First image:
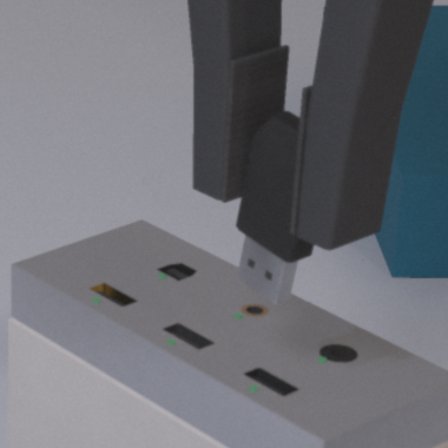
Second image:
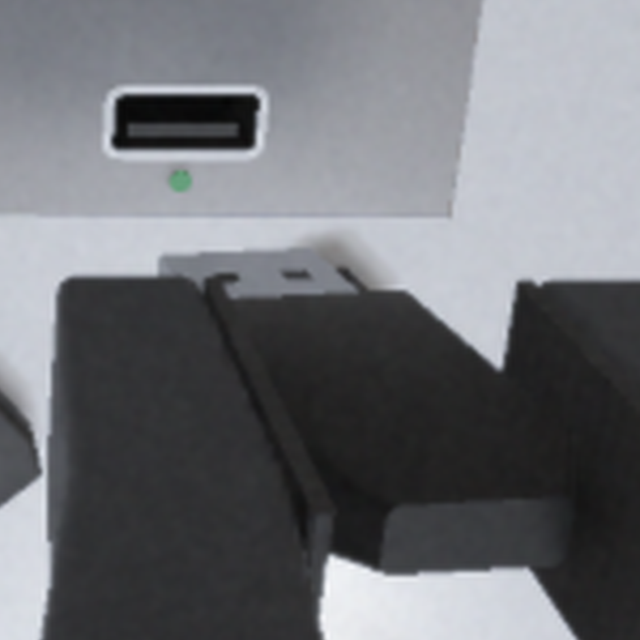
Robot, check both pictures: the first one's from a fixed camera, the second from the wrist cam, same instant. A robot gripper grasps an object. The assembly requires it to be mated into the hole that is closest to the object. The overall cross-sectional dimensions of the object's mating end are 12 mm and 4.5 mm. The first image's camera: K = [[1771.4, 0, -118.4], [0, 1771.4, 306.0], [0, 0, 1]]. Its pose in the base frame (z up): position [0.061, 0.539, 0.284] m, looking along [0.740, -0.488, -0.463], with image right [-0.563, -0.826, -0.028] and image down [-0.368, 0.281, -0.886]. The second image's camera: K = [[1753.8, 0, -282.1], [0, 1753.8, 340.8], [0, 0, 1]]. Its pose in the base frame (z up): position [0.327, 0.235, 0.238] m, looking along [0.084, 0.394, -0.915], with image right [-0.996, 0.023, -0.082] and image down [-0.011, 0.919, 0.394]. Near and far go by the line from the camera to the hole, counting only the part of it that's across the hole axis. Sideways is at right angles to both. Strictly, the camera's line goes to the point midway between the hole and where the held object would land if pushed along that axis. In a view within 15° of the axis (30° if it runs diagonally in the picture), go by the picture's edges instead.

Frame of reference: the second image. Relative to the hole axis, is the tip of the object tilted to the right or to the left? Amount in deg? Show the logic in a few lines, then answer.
Tip at (232, 277)
30 mm back along its center line: (398, 453)
If it were straight, that would be at (322, 453)
The difference has a component of 66.3 px to the right
At about 16.95 px/mm, that's 66.3 / 16.95 = 3.9 mm
Its tail end leans asin(3.9 / 30) = 7° that way, so its tip points to the left
Answer: Left, 7 degrees

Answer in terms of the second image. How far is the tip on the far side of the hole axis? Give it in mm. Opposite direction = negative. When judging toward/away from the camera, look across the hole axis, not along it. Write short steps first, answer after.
The second image: tip at (232, 277), hole at (185, 122)
The first image: tip at (262, 288), hole at (271, 381)
Let g be the gap along the axis, d the offset away from the second image's camera, and s the offset to the right in the second image
s ≈ -2.6 mm
In the second image it looks 12.2 mm out along the axis: 0.32 g + 0.95 d + 0.02 s = 12.2
In the first image it looks 19.8 mm out along the axis: 0.87 g - 0.48 d - 0.1 s = 19.8
Solving: g = 24.9 mm, d = 4.5 mm
Answer: 4.5

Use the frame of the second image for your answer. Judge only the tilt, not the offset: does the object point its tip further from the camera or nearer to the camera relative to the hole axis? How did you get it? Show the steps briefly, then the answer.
Tip at (232, 277)
30 mm back along its center line: (398, 453)
If it were straight, that would be at (322, 453)
The difference has a component of 35.4 px further from the camera
At about 14.36 px/mm, that's 35.4 / 14.36 = 2.5 mm
Its tail end leans asin(2.5 / 30) = 5° that way, so its tip points nearer to the camera
Answer: Nearer
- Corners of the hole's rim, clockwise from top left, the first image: (242, 374), (259, 367), (300, 389), (283, 396)
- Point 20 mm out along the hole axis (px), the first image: (277, 302)
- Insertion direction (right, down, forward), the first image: [0.03, 0.89, 0.46]
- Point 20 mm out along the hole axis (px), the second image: (226, 194)
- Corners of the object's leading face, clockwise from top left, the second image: (158, 253), (311, 246), (305, 300), (153, 307)
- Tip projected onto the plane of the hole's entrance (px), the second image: (180, 177)
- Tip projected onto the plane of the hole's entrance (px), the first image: (254, 388)
